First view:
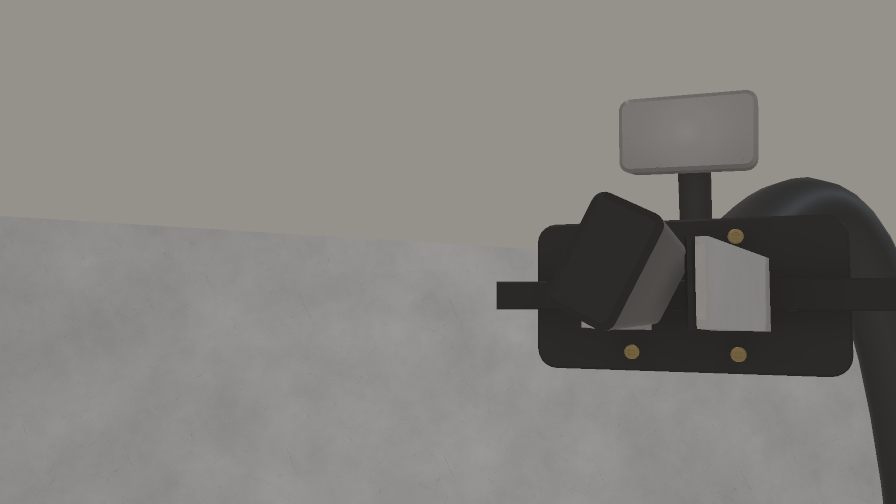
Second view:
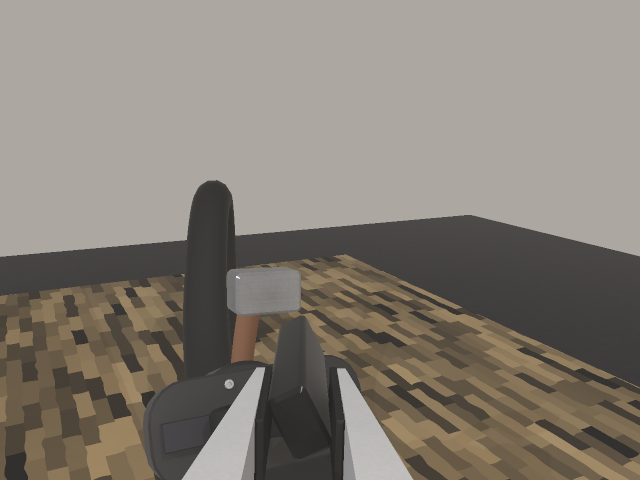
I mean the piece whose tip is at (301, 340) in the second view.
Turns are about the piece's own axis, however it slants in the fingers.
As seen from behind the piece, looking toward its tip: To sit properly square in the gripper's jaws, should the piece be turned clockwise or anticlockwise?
clockwise
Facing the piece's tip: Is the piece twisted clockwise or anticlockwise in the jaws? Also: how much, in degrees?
clockwise, 27 degrees
